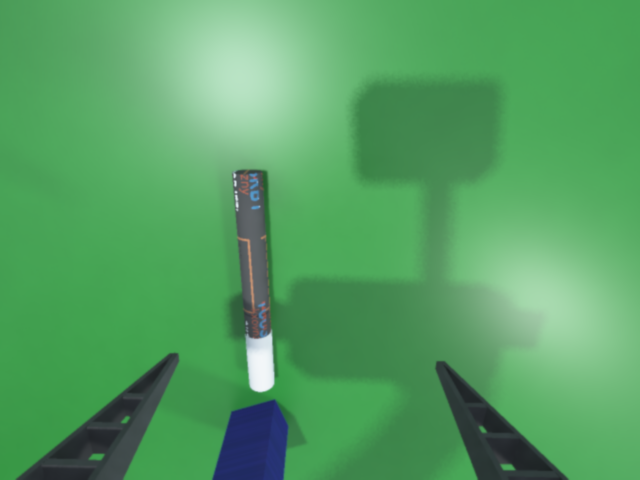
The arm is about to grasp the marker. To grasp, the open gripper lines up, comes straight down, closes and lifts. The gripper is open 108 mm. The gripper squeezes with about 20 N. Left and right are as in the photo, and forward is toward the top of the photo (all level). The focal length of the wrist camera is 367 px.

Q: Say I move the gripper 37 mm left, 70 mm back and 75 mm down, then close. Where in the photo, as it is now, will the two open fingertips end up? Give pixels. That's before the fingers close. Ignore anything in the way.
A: (176, 371) and (336, 376)

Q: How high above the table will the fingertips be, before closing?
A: 3 mm

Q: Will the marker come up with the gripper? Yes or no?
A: Yes

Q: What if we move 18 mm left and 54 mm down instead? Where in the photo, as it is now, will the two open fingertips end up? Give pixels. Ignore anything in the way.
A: (181, 294) and (375, 301)

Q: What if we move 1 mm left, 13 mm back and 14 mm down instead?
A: (191, 361) and (423, 368)

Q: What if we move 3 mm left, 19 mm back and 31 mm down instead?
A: (199, 349) and (408, 356)

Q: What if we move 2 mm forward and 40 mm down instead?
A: (205, 304) and (413, 311)

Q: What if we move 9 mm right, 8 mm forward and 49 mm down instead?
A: (226, 286) and (427, 293)

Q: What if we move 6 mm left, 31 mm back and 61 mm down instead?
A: (211, 334) and (389, 340)

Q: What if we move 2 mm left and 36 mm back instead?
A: (184, 422) and (422, 428)

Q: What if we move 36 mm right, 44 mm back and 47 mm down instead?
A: (280, 367) and (464, 372)
